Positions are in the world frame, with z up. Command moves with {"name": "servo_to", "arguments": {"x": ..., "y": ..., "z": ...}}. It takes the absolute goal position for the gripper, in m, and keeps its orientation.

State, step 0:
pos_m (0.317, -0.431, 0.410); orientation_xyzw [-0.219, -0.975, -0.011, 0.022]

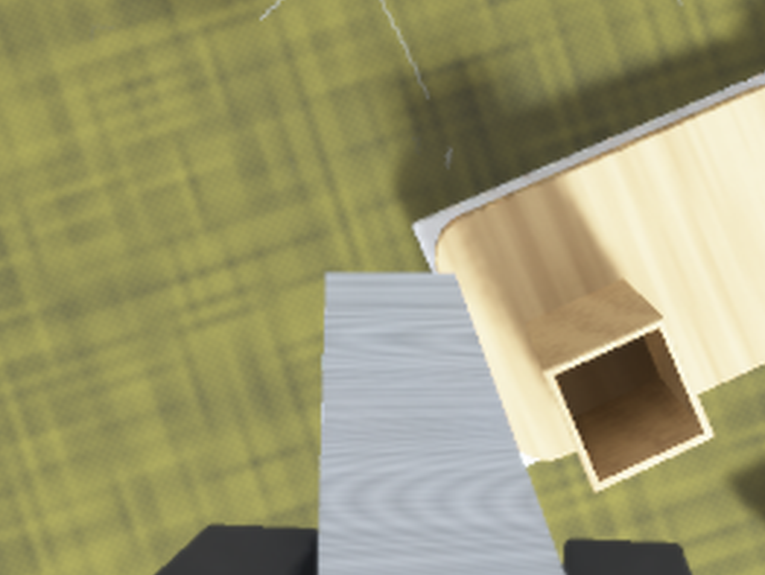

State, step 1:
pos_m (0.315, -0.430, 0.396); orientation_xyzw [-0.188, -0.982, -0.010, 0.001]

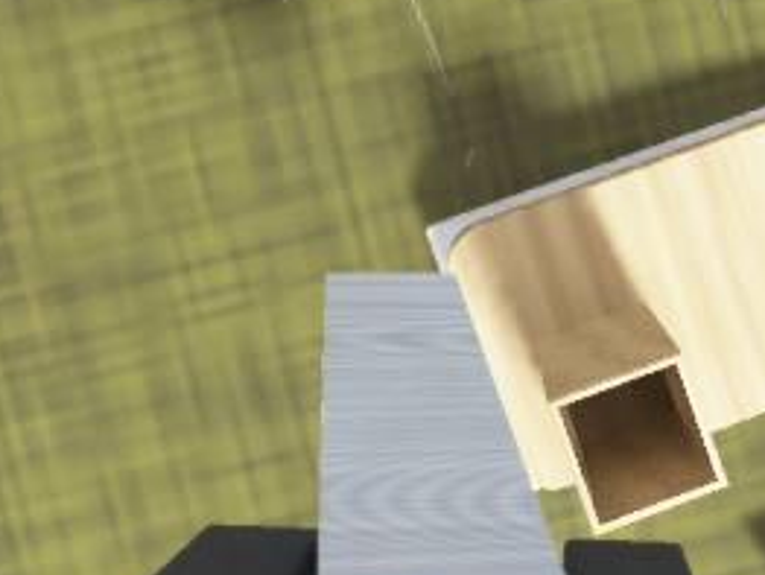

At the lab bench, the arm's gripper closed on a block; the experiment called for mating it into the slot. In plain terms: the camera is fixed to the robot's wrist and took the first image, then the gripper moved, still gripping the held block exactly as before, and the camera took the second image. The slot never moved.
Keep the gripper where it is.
{"name": "servo_to", "arguments": {"x": 0.315, "y": -0.430, "z": 0.396}}
